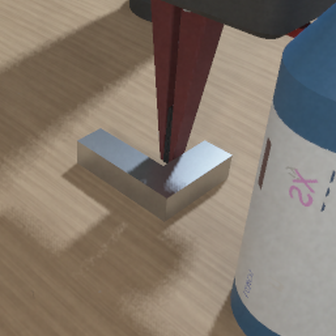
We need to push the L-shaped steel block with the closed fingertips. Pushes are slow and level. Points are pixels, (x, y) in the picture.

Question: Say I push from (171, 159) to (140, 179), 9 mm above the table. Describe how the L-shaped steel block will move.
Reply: It slides along with almost no turn.
